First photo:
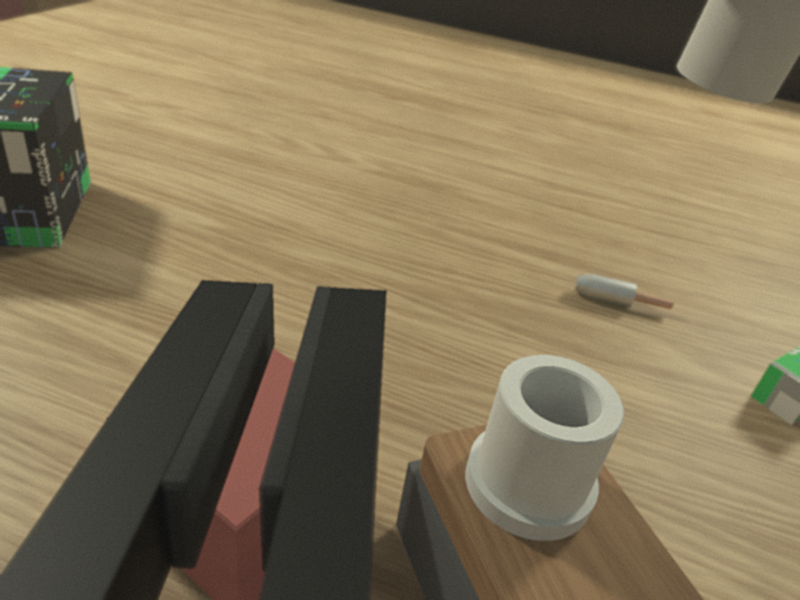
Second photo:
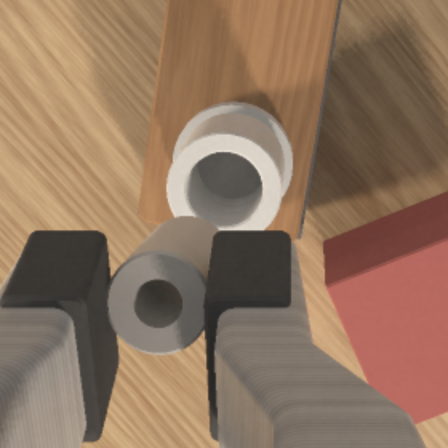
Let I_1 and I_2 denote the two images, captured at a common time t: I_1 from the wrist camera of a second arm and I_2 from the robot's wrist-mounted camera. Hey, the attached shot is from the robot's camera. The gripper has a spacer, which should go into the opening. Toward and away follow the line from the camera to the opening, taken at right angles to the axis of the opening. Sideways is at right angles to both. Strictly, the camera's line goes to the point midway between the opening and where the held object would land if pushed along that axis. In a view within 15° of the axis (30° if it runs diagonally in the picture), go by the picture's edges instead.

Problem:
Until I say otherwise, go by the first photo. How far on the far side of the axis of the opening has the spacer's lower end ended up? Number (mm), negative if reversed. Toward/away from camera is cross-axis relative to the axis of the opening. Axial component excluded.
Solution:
-4.3
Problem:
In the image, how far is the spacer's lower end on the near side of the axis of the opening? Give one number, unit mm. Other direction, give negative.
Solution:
4.3
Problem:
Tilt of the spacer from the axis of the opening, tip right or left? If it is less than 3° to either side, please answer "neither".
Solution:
Left
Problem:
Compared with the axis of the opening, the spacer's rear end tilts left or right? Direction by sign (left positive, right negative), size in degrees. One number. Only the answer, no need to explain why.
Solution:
-6
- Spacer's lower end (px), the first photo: (724, 81)
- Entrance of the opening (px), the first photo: (561, 395)
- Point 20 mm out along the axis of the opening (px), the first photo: (588, 322)
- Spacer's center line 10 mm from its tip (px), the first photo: (762, 10)
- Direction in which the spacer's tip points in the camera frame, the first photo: [-0.20, 0.74, 0.64]
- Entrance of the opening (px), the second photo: (224, 189)
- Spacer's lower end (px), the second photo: (187, 259)
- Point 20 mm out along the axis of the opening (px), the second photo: (216, 214)
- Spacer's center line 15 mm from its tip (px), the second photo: (171, 284)
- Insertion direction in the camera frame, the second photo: [0.01, -0.18, 0.98]
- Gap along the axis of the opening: 70.5 mm
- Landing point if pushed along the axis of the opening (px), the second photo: (224, 158)
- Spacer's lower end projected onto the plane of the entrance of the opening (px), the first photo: (584, 418)
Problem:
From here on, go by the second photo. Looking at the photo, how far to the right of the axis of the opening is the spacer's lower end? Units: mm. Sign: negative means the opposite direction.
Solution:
0.2
